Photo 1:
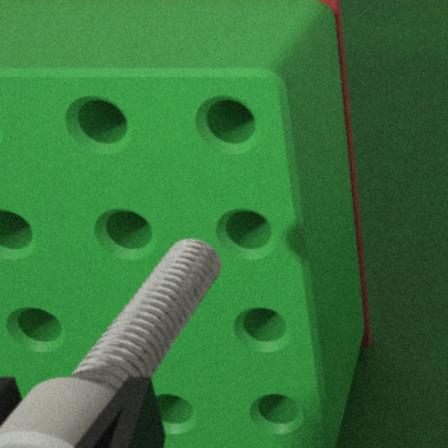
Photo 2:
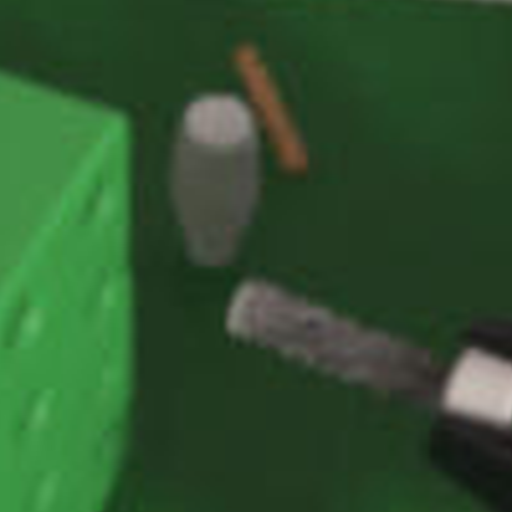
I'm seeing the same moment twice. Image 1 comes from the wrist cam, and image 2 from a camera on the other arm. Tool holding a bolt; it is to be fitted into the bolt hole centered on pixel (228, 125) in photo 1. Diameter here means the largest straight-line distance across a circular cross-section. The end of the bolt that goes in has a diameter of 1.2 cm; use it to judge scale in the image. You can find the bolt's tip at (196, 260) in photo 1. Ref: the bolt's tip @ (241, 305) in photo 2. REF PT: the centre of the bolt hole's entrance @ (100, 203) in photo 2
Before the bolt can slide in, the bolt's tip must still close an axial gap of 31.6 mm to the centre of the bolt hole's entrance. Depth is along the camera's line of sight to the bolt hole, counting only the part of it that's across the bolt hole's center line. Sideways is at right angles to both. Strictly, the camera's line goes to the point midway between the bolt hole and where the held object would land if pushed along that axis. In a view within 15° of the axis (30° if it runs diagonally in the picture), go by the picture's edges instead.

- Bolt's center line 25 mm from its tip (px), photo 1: (140, 337)
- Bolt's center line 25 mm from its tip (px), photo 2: (355, 352)
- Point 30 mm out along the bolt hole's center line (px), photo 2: (236, 253)
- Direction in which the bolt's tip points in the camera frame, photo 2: [-0.88, -0.32, 0.35]
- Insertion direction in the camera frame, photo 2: [-0.90, -0.30, 0.32]
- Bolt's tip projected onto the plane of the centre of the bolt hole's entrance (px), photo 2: (103, 253)
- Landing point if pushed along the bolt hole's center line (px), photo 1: (241, 186)
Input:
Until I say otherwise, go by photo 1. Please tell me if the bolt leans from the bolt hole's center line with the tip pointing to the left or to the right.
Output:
Right
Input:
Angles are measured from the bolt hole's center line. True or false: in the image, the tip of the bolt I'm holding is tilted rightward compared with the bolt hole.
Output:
True
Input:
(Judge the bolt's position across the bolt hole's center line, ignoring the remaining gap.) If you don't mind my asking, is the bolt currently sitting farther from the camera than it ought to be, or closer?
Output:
farther
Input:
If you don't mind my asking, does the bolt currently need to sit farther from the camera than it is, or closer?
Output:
closer
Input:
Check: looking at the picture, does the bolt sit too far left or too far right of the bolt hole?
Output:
Too far right
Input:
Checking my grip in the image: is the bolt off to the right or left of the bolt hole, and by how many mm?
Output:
Right, 11.3 mm
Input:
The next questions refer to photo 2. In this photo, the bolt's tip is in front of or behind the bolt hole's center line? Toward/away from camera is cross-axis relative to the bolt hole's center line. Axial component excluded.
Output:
Behind
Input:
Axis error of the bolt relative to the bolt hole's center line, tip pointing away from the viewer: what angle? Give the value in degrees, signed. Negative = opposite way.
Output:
2
